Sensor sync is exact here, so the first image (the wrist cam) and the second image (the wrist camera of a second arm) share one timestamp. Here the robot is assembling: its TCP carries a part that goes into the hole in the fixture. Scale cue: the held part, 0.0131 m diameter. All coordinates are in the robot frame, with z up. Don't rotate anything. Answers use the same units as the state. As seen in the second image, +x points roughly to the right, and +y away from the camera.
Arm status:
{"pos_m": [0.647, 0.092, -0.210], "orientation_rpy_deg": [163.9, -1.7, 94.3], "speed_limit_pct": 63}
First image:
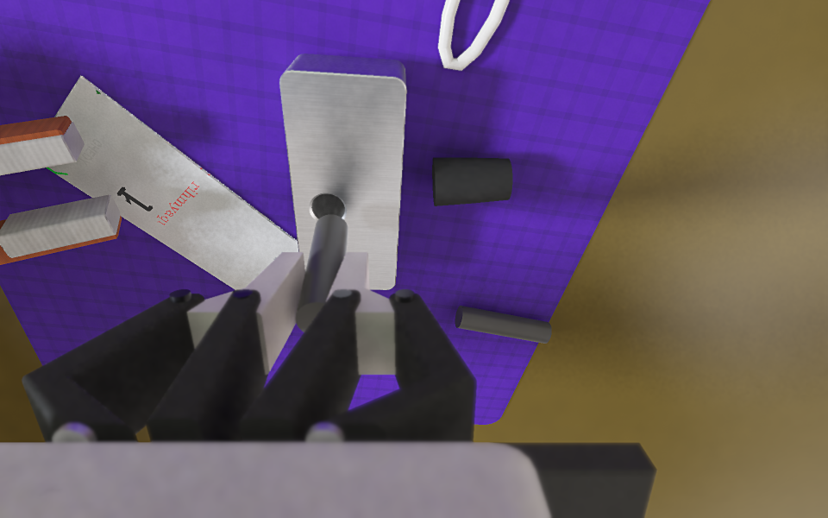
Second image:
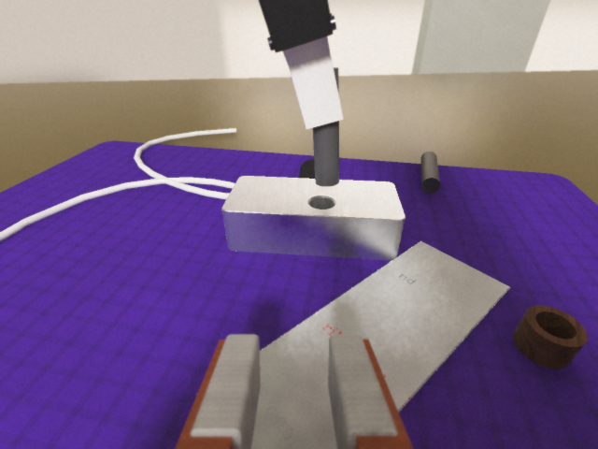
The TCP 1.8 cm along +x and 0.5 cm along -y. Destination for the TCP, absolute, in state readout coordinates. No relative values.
[0.665, 0.087, -0.210]

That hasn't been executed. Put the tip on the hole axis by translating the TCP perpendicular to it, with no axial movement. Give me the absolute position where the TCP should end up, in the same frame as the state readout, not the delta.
[0.645, 0.089, -0.210]

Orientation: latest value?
[163.9, -1.7, 94.3]
